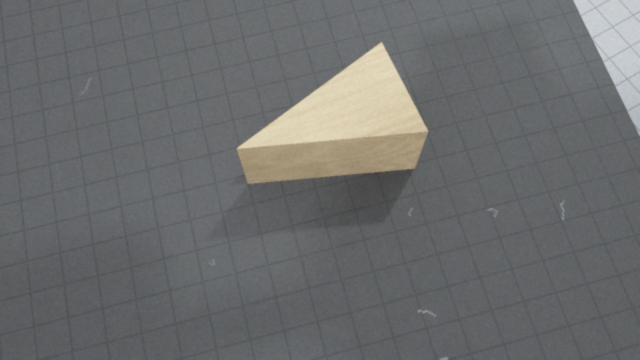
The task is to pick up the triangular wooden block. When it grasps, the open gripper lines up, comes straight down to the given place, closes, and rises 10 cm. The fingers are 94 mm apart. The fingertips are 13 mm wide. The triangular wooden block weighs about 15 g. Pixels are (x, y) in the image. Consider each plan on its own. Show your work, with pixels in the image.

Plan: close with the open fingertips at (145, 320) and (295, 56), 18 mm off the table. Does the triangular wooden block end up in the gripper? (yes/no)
Way in: clear.
The fingers overlap it by 11 mm from their tips.
They only catch its edge, so the first finger pushes it aside.
Answer: no

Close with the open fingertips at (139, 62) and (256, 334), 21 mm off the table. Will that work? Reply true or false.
Way in: clear.
Between the pads: nothing. They close 9 mm to the side of it.
Answer: false
